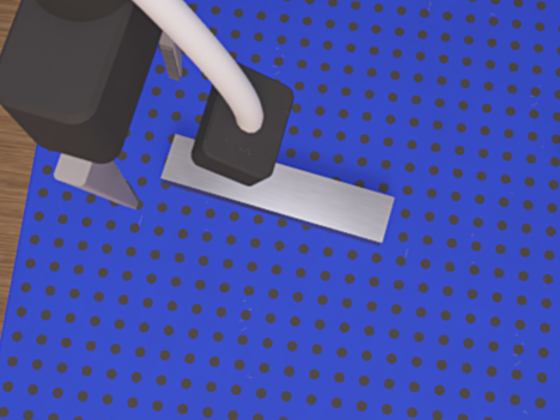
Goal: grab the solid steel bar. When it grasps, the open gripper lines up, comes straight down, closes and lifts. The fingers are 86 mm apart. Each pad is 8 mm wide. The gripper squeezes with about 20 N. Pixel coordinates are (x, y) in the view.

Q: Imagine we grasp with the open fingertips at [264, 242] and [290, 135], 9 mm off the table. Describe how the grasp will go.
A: It's held firmly, and lifts cleanly.
